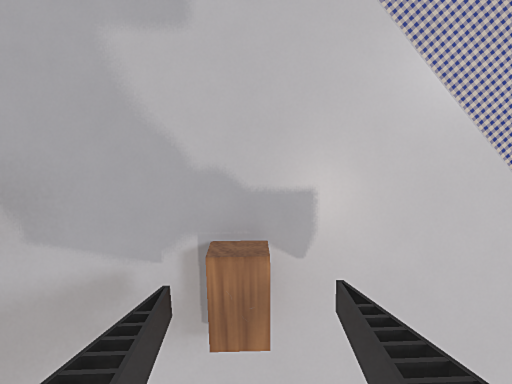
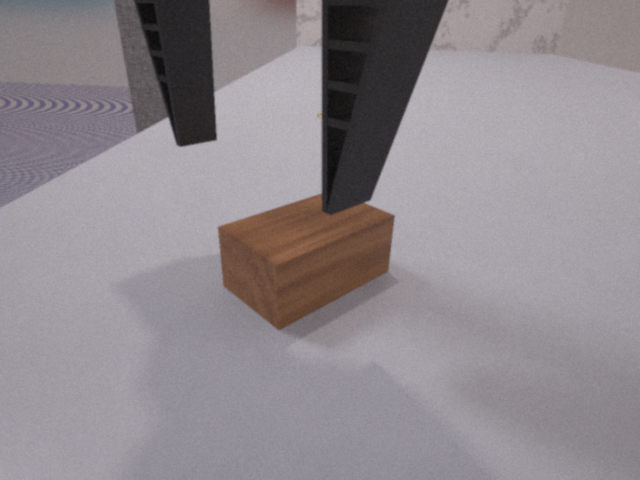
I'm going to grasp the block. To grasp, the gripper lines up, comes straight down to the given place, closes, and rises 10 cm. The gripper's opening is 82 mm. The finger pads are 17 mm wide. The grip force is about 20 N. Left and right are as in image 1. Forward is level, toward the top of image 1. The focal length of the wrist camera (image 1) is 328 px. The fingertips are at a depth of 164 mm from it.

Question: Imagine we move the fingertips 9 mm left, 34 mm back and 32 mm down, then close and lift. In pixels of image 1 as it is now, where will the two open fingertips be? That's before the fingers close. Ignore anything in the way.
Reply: (170, 324) and (304, 320)

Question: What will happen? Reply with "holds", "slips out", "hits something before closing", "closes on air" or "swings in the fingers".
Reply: holds

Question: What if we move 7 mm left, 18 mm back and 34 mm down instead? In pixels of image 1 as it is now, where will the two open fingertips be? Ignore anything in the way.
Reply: (174, 298) and (308, 294)

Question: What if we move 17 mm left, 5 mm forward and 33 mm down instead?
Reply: (154, 263) and (293, 259)

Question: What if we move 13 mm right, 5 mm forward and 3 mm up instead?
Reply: (196, 294) and (364, 288)

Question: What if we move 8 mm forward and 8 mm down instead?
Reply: (174, 279) and (332, 274)
